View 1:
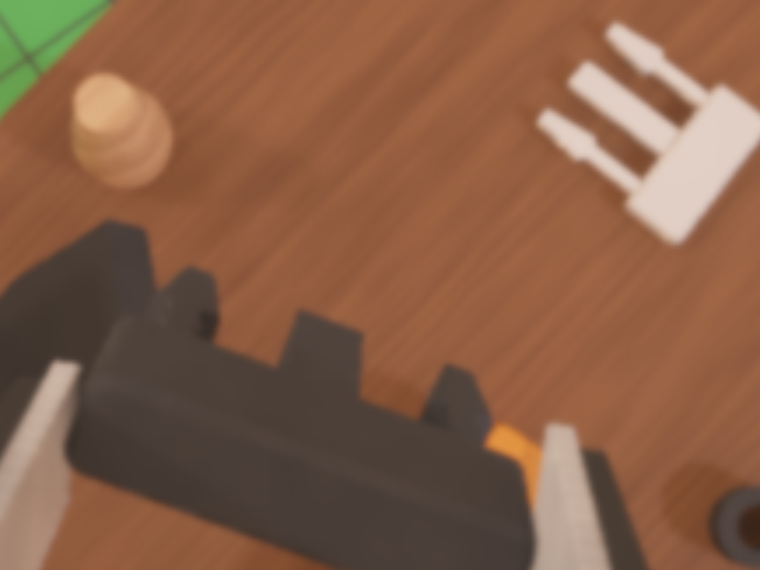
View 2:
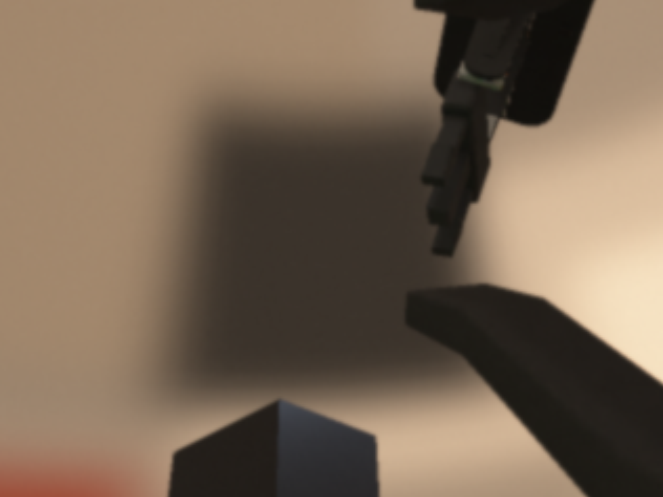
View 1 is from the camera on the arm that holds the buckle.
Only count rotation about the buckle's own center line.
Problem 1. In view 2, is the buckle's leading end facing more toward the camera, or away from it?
Toward
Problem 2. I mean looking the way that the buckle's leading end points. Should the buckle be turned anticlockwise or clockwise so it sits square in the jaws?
Anticlockwise
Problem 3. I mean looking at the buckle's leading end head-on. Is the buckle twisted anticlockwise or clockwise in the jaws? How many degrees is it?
Anticlockwise, 14.2 degrees
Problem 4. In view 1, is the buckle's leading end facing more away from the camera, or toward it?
Away
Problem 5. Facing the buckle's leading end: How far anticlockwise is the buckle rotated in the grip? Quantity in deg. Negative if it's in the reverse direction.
+14.2
